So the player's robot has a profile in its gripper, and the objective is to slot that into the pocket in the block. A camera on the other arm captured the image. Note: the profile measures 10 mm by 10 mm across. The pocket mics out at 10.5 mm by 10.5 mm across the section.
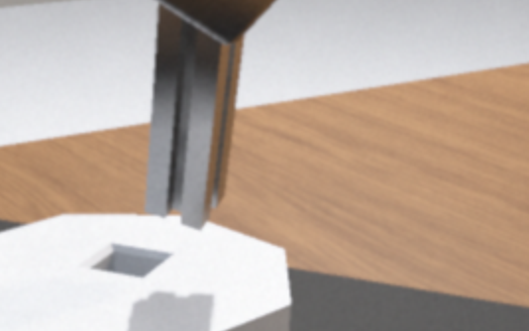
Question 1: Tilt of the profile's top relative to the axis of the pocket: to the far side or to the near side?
Near side
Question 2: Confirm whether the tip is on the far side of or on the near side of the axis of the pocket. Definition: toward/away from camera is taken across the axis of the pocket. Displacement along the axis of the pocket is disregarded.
Near side
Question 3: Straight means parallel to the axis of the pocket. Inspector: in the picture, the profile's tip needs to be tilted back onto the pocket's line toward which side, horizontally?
Right
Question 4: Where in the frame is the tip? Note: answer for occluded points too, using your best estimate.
(185, 203)
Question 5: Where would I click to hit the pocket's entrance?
(126, 259)
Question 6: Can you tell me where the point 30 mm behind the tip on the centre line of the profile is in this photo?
(199, 51)
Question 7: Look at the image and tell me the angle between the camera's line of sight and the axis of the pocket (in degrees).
69°
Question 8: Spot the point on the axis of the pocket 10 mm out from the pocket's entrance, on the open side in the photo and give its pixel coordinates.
(125, 204)
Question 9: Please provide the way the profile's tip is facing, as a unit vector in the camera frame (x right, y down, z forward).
[-0.04, 0.69, 0.72]
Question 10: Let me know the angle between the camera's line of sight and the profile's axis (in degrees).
48°
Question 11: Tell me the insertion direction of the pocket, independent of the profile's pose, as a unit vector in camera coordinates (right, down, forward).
[0.01, 0.92, 0.39]
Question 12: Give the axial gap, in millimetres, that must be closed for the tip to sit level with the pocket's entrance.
11.7 mm
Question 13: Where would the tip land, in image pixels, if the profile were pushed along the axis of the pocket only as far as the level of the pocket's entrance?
(184, 269)
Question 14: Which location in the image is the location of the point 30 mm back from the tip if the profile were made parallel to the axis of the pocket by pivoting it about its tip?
(186, 20)
